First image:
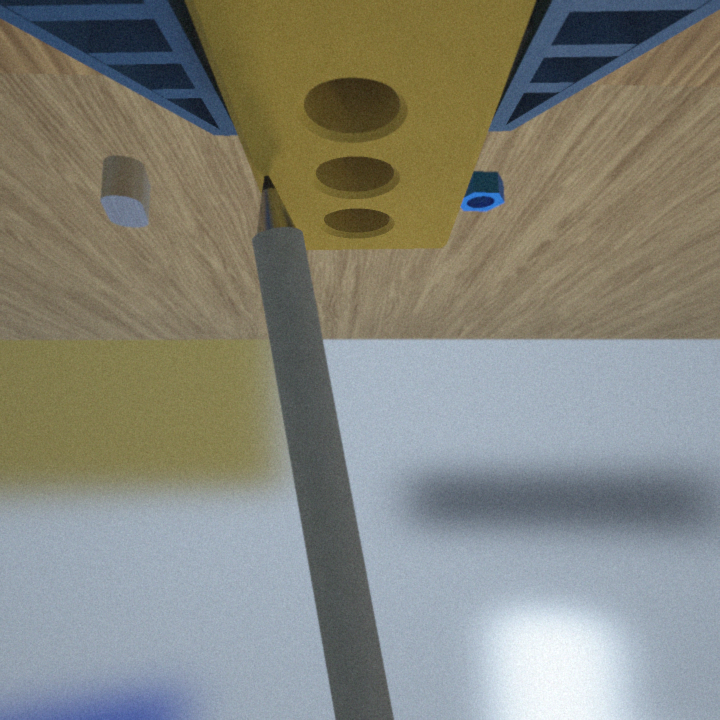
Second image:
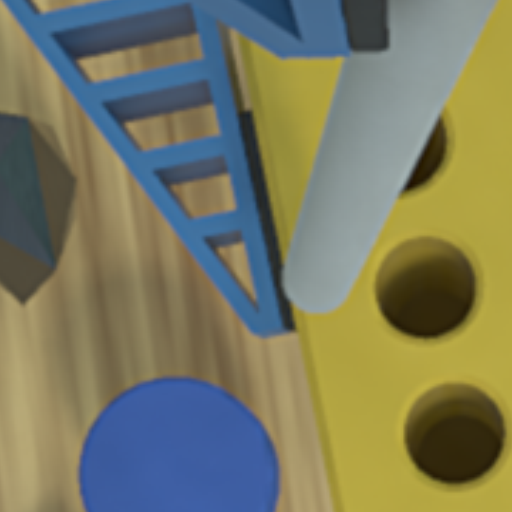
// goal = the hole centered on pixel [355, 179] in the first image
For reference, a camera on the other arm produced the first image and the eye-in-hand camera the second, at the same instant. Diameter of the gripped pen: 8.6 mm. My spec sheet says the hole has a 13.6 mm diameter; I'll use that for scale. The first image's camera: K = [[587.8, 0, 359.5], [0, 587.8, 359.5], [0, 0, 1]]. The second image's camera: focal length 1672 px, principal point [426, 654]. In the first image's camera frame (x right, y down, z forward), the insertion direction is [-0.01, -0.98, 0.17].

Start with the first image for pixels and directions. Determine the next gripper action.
Swing the gripped pen's rear end 10° to the left, pivoting on its leading end. Shift the gripped pen 15.2 mm to the right. Then slide it straight in.
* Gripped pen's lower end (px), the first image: [266, 176]
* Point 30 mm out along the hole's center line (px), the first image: [356, 348]
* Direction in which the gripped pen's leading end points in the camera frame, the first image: [-0.19, -0.97, 0.14]
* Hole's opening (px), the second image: [425, 286]
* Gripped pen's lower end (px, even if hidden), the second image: [310, 295]
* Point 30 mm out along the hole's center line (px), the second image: [414, 235]
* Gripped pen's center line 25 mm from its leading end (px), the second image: [326, 255]
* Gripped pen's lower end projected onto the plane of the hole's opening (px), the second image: [310, 295]
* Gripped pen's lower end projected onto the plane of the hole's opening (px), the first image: [266, 175]
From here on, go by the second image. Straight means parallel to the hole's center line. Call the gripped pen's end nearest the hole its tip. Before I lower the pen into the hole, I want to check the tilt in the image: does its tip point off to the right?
No
